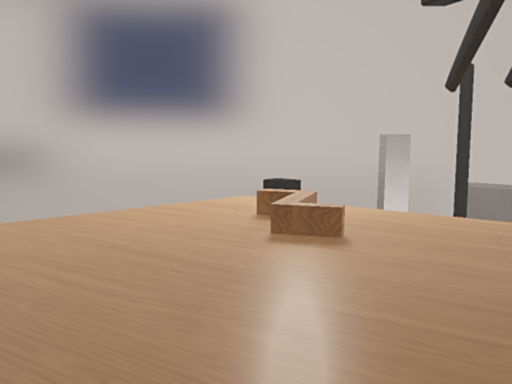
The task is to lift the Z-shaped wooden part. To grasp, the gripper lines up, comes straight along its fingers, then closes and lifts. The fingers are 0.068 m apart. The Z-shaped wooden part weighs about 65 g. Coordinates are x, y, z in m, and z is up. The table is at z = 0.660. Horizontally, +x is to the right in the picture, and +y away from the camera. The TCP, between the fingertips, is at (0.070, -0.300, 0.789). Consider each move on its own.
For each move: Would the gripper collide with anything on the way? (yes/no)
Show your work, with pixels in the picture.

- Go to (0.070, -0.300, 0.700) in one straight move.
Path of the gripper's tip: (477, 87) to (472, 190)
Height above the table: 0.129 m to 0.040 m
Nothing is in the way.
Answer: no

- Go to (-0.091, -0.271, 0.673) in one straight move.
Path of the gripper's tip: (477, 87) to (286, 212)
Height above the table: 0.129 m to 0.013 m
After 0.176 m, a finger hits the Z-shaped wooden part at (331, 205).
Answer: yes

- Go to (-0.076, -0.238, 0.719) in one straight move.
Path of the gripper's tip: (477, 87) to (301, 162)
Height above the table: 0.129 m to 0.059 m
Nothing is in the way.
Answer: no
